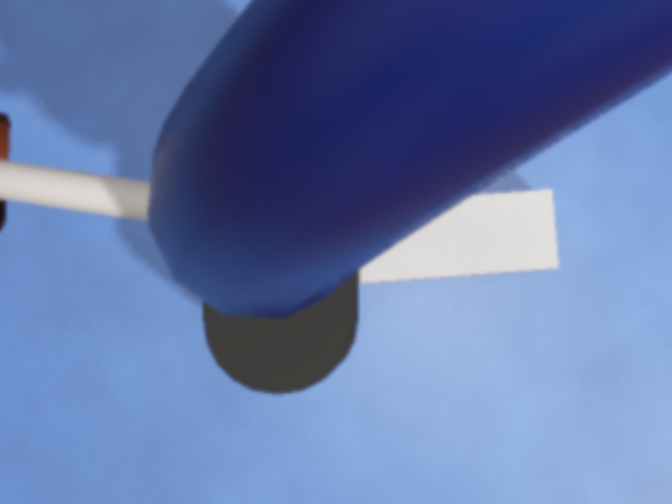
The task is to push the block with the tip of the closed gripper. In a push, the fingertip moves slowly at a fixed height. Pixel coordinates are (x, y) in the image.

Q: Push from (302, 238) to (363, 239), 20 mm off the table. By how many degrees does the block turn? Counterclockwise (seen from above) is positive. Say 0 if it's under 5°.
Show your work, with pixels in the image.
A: In the image, it goes mostly right.
The center of mass is at (451, 239).
The push's line passes through the center of mass.
Pushing right, through the center of mass, slides it with almost no turn.
Answer: 0
